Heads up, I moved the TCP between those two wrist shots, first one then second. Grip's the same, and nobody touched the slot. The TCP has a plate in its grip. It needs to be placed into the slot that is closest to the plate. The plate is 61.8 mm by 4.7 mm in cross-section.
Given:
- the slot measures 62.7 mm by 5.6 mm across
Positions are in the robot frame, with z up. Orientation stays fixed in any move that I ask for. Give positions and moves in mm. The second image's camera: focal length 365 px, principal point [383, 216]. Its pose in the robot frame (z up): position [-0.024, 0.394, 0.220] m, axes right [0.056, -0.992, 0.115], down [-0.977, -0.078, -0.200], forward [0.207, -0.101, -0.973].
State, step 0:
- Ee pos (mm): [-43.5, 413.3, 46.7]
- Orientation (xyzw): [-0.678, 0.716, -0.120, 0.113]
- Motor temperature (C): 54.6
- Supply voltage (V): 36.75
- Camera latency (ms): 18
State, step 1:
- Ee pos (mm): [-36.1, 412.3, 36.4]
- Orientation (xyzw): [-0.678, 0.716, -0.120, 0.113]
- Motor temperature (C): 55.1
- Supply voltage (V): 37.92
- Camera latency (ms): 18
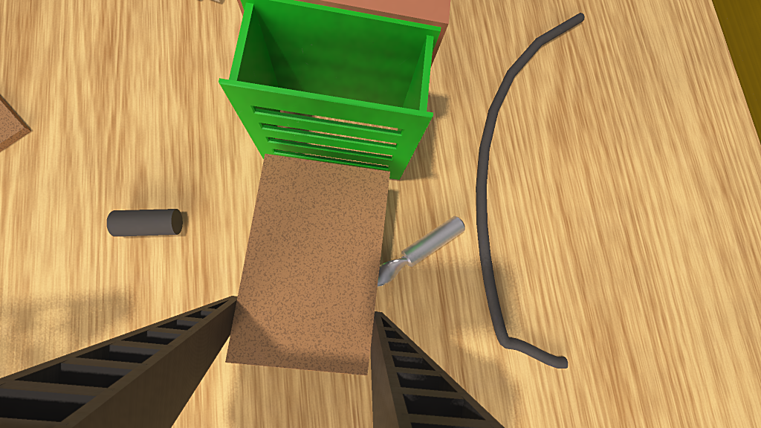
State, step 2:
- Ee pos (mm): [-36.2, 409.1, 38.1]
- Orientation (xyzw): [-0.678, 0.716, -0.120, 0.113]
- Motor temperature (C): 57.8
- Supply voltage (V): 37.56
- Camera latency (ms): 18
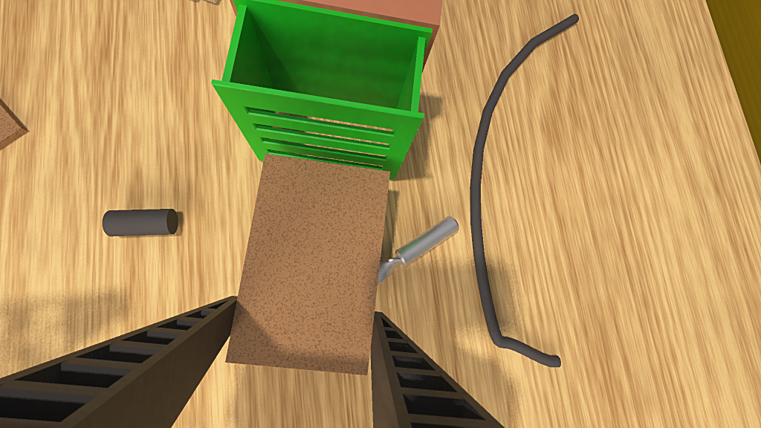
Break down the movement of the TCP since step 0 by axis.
[7.3, -4.2, -8.6]
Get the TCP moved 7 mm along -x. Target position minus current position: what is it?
[-7.0, 0.0, 0.0]
